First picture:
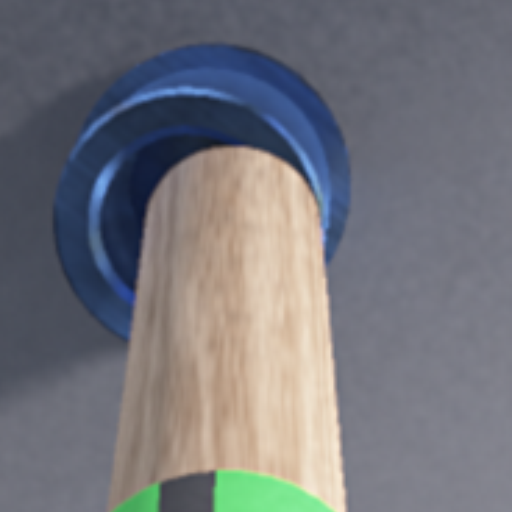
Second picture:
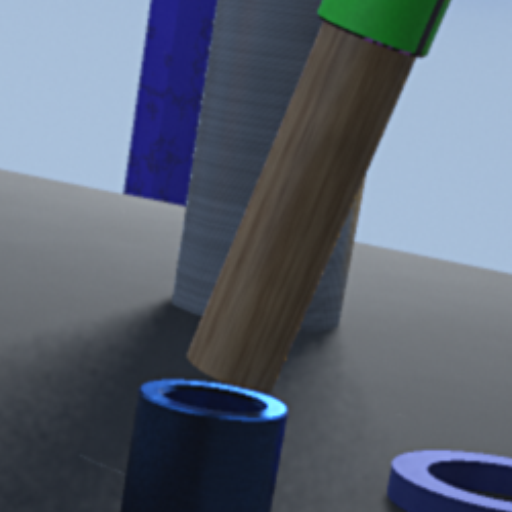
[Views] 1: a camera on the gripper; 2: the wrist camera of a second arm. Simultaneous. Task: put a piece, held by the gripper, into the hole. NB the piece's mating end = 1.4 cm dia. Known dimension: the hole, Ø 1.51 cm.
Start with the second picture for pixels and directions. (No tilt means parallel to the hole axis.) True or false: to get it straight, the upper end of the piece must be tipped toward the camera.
False
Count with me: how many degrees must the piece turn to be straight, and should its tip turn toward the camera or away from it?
5 degrees, toward the camera.
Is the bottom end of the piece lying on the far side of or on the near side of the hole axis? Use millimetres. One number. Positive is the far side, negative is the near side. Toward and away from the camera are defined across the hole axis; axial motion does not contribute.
3.5
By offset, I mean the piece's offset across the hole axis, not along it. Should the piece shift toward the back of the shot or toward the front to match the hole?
Toward the front
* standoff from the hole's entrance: 3.7 mm
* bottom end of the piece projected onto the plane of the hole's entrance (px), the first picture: [236, 222]
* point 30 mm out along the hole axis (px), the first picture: [147, 297]
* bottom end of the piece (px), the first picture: [233, 229]
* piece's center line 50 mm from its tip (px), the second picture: [365, 51]
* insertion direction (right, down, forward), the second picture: [-0.12, 0.95, 0.30]
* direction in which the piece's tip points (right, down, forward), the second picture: [-0.33, 0.86, 0.39]
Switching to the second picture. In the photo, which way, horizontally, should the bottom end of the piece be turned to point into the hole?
Right
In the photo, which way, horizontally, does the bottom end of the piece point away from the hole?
Left
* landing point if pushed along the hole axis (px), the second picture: [226, 395]
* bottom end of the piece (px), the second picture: [230, 371]
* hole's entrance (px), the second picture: [213, 398]
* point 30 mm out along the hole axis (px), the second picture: [245, 197]
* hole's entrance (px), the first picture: [188, 226]
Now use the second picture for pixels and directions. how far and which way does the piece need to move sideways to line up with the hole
1.8 mm left
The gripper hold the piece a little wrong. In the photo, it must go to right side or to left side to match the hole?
Left side
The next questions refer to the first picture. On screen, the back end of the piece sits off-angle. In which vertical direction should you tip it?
Up
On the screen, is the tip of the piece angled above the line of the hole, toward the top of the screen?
Yes
